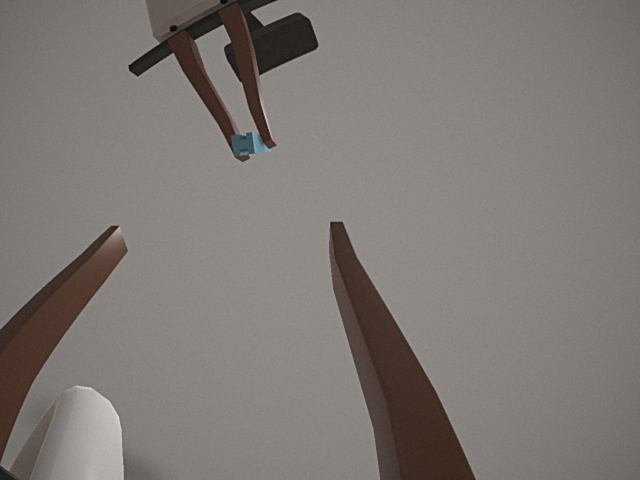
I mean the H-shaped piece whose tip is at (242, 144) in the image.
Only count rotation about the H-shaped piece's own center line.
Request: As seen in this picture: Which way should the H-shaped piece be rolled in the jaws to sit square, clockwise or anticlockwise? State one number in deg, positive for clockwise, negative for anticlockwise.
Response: -17

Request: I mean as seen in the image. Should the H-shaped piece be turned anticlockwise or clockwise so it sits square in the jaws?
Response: anticlockwise

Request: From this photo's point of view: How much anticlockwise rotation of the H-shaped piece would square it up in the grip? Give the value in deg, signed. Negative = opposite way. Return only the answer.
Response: 17
